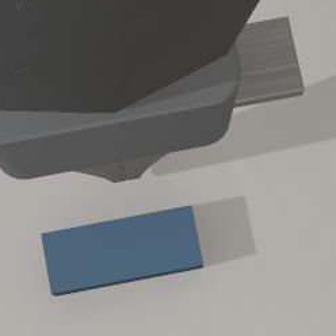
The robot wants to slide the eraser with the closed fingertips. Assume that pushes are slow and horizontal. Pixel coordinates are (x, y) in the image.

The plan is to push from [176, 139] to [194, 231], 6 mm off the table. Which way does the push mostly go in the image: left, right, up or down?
down

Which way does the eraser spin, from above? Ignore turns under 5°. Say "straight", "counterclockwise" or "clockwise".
clockwise
